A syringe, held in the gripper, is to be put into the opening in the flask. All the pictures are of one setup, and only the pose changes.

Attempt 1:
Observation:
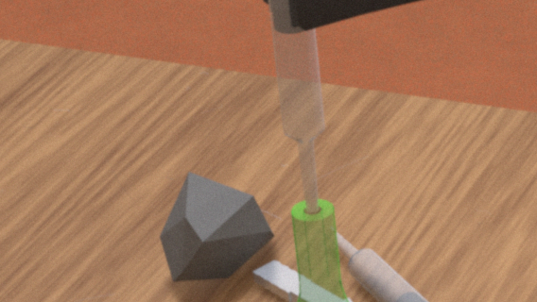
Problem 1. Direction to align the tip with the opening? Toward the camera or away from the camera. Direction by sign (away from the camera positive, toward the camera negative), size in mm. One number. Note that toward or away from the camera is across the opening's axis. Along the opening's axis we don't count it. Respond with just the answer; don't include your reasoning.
0.0
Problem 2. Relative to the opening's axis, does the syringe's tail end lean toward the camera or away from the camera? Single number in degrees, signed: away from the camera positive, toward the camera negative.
0
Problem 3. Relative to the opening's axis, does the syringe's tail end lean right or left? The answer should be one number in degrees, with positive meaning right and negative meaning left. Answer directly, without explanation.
0
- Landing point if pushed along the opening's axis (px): (312,209)

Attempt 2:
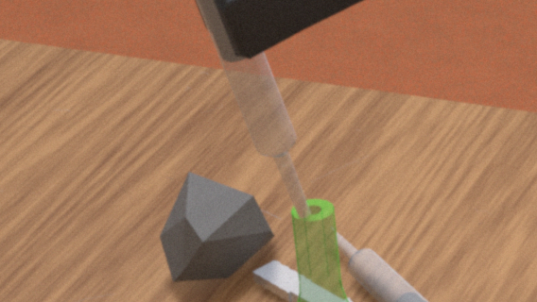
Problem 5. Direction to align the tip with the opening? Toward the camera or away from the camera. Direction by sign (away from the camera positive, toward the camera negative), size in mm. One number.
2.5
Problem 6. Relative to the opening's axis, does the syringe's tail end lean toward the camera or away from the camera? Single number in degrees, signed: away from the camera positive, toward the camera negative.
-6
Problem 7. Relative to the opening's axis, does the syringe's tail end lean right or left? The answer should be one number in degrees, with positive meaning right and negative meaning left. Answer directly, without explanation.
-12
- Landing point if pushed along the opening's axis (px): (304,215)

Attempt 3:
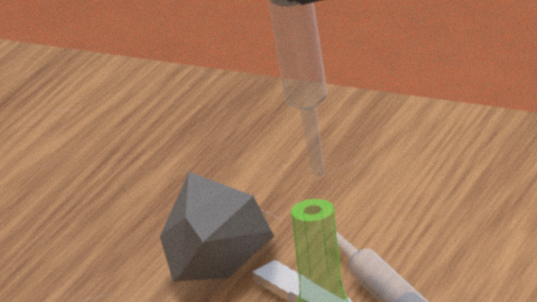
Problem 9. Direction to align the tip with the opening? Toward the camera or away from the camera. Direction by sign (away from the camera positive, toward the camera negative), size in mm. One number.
1.9
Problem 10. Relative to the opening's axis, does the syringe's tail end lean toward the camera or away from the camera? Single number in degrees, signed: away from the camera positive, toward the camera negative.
-7
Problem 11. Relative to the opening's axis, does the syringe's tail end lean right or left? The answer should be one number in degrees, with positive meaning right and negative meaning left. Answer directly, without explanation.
-3
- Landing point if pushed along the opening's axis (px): (322,213)

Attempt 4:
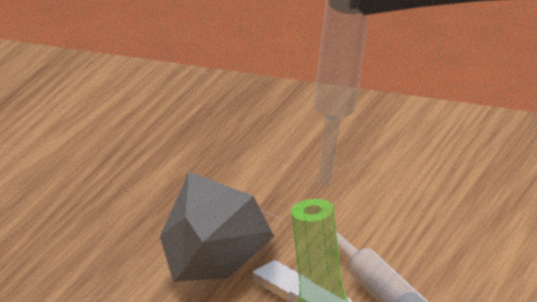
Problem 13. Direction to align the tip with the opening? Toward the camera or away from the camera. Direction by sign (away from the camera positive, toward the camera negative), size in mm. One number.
-0.7
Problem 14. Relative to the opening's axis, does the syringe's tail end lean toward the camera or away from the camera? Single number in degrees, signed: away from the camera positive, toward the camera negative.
-5
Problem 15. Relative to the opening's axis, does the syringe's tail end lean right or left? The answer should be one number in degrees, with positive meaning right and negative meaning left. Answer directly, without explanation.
11
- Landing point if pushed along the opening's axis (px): (326,207)
